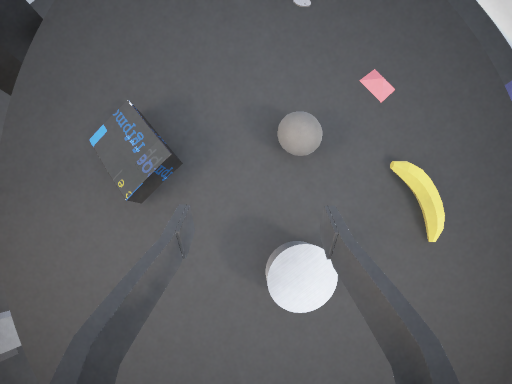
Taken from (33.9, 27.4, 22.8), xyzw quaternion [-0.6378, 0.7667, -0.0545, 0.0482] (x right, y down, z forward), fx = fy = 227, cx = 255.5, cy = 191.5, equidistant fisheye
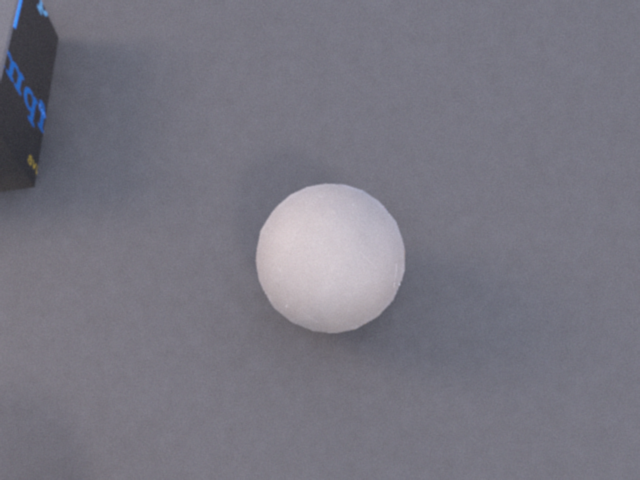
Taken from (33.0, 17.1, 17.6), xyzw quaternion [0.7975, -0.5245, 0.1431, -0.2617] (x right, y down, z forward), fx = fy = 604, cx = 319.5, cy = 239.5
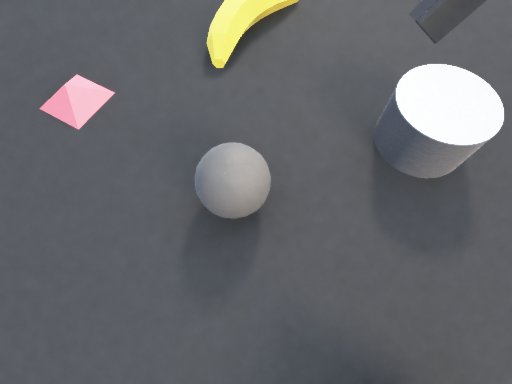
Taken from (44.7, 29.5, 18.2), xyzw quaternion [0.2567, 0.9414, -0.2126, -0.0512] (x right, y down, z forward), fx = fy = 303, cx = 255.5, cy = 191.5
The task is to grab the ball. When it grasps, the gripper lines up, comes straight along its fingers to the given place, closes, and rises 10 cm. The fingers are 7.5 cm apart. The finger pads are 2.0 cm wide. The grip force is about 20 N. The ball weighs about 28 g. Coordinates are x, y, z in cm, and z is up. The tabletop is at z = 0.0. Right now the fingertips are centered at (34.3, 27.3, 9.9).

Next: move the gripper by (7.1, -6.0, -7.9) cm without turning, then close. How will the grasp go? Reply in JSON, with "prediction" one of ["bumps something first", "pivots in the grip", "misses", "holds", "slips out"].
{"prediction": "holds"}

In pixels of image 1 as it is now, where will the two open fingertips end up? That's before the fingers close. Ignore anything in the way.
(265, 137) and (338, 140)

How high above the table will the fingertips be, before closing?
2.0 cm

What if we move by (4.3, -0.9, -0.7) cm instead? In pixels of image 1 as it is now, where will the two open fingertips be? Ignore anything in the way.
(201, 149) and (316, 150)

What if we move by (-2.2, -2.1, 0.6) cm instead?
(233, 250) and (363, 246)

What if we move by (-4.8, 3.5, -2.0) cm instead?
(167, 293) and (274, 299)

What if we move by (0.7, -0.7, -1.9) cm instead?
(208, 207) and (320, 208)

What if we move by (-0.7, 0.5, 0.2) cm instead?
(186, 231) and (317, 232)

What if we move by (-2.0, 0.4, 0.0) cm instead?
(192, 253) and (320, 254)

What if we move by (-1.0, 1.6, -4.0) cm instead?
(190, 235) and (288, 237)

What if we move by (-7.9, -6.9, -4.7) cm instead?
(312, 298) and (390, 288)
